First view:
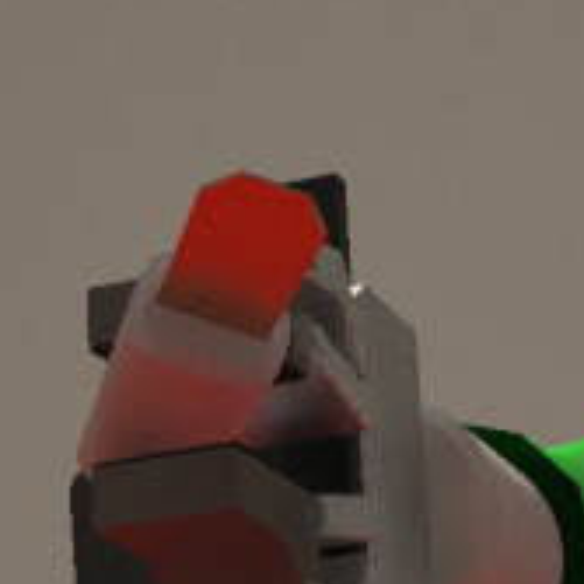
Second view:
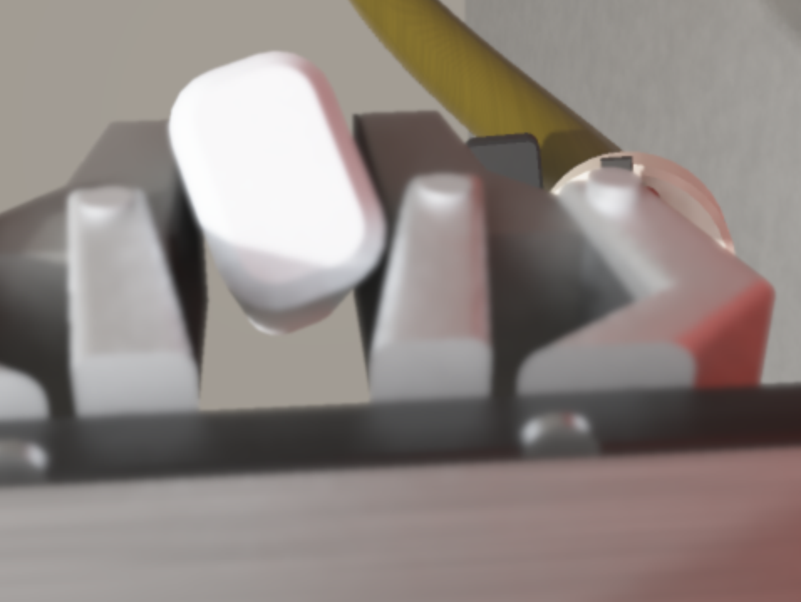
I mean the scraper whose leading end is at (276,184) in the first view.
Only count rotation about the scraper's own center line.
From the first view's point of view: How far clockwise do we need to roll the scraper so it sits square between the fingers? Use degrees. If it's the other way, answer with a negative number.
-18
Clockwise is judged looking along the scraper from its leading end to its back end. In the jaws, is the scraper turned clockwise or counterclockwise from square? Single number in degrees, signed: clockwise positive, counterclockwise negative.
+18
